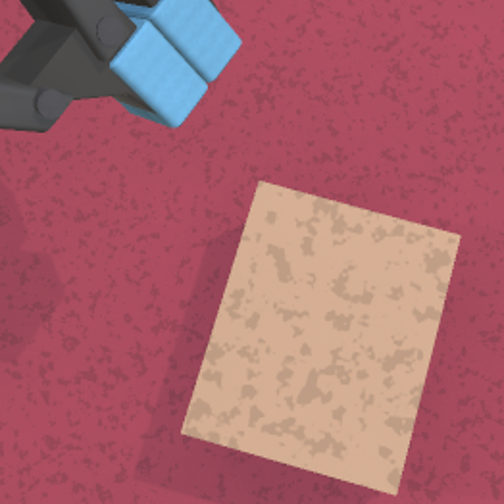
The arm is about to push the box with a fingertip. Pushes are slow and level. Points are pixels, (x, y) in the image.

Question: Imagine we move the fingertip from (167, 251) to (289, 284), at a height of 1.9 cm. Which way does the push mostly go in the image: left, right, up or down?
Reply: right

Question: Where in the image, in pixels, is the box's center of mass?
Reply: (324, 338)

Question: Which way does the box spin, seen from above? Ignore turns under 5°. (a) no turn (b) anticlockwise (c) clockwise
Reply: c
